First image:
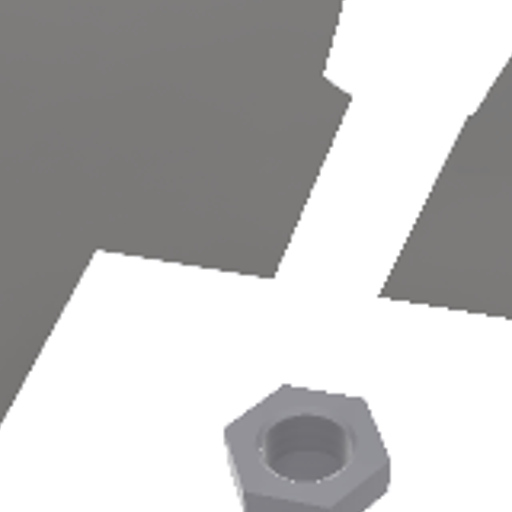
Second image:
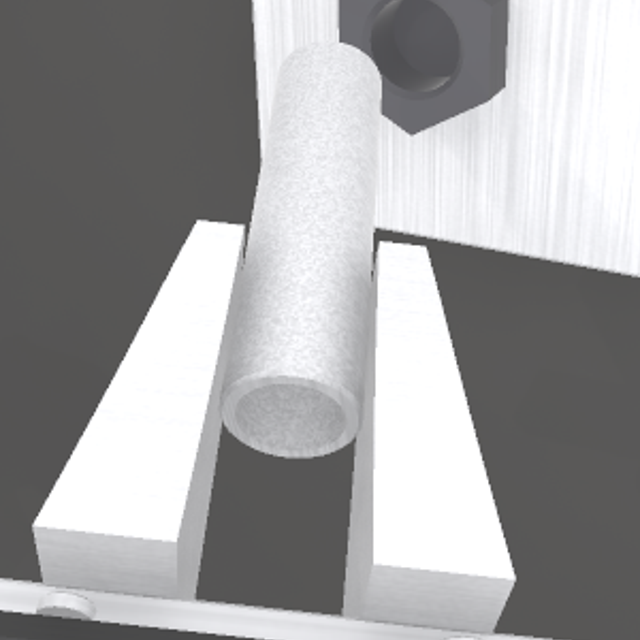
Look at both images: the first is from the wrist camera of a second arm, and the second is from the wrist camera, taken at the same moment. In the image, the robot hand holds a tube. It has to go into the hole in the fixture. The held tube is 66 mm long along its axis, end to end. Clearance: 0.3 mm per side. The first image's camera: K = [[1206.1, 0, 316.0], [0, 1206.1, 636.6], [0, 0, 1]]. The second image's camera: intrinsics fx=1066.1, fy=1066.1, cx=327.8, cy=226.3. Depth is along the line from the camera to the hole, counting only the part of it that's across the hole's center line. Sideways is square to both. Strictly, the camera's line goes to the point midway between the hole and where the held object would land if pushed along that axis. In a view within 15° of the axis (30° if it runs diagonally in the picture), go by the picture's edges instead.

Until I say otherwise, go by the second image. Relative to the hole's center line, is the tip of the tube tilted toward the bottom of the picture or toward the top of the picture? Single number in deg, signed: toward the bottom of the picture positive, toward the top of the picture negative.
-28

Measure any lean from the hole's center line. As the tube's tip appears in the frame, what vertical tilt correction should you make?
Tip tilted down

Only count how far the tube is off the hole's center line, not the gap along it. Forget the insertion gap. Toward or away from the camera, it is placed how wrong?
Too far away from the camera

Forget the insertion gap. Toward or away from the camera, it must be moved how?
Toward the camera

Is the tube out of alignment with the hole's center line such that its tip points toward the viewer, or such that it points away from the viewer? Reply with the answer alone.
away

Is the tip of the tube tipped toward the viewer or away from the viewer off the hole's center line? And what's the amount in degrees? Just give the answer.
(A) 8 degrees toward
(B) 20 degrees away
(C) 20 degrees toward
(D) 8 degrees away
D

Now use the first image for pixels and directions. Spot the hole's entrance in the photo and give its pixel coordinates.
(306, 443)

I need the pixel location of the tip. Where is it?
(298, 345)

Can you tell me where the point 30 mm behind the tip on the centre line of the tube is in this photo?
(371, 188)

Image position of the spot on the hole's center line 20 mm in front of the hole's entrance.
(304, 368)

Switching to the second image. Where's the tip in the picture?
(329, 85)

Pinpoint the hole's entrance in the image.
(411, 46)

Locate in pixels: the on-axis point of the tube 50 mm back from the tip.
(302, 318)

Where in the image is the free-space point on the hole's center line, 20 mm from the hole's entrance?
(364, 75)

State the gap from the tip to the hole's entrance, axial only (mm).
27.7 mm

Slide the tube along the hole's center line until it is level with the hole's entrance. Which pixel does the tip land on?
(398, 44)

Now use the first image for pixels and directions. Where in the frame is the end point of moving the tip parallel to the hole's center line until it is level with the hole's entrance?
(301, 452)
